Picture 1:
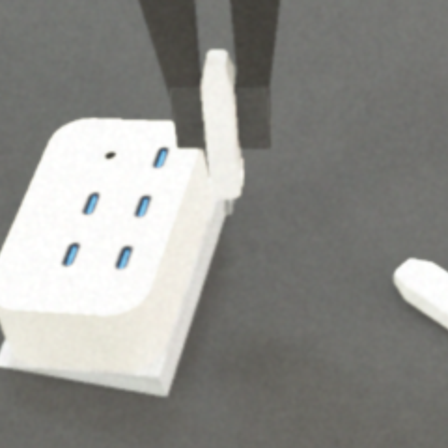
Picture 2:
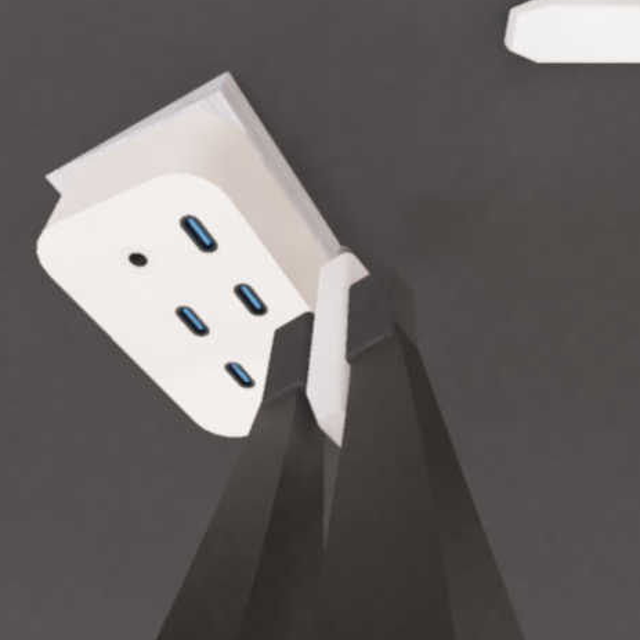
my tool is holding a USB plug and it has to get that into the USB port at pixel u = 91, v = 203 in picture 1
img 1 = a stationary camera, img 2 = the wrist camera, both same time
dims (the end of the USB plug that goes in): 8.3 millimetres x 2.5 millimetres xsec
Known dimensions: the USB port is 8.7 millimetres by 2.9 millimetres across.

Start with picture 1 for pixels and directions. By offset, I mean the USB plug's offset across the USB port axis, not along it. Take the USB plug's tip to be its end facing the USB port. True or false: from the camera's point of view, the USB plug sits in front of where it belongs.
True
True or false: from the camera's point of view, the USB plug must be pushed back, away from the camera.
True
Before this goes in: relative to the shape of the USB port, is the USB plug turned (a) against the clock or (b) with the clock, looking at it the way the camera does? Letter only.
a
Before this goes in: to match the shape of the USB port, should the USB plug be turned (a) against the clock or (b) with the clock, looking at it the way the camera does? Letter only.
b
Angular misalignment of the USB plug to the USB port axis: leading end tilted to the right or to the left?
Left
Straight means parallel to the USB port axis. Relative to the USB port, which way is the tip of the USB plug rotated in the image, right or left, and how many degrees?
Left, 6 degrees
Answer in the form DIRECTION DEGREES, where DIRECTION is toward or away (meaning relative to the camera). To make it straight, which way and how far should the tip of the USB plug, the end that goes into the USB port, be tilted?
away 5
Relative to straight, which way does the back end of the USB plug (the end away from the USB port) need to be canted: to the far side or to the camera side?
Camera side
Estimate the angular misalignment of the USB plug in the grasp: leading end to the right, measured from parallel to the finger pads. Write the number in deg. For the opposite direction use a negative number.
0
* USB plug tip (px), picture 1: (229, 206)
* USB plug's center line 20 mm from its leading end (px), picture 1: (224, 147)
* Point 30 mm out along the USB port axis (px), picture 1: (67, 124)
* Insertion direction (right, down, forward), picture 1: [0.13, 0.72, 0.68]
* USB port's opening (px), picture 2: (192, 321)
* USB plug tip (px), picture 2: (352, 260)
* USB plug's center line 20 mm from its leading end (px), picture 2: (349, 318)
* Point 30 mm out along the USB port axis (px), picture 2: (164, 430)
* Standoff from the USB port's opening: 0.6 mm
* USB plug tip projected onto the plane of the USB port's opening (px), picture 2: (352, 258)
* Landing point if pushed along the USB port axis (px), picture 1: (229, 207)
